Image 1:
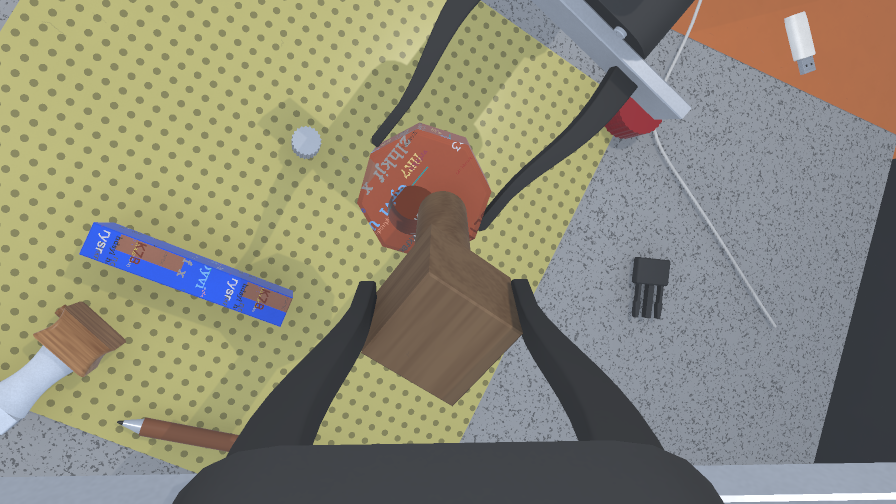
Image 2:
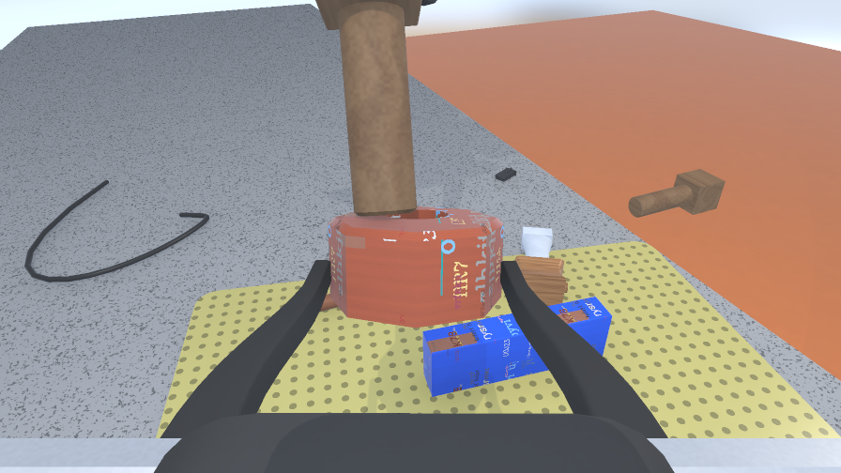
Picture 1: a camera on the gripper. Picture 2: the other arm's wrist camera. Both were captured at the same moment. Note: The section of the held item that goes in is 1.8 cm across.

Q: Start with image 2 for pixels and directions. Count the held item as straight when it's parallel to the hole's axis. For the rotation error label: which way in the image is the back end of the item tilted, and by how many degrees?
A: Left, 4°
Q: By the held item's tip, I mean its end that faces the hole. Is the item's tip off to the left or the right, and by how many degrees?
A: The right, 4°
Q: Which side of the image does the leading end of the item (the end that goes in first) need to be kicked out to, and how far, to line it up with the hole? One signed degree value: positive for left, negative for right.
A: 4°
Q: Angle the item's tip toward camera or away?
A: away
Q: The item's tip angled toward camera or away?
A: toward
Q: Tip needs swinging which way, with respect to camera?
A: Away from the camera.
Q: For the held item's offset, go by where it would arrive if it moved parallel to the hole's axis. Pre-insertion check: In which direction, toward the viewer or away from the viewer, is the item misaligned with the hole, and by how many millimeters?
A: Toward the viewer, 6 mm
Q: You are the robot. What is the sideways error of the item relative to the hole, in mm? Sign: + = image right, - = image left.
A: -9 mm
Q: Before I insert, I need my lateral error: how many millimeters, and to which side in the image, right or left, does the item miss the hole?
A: 9 mm, left
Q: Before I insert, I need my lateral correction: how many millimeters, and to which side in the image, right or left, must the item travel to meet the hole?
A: 9 mm, right
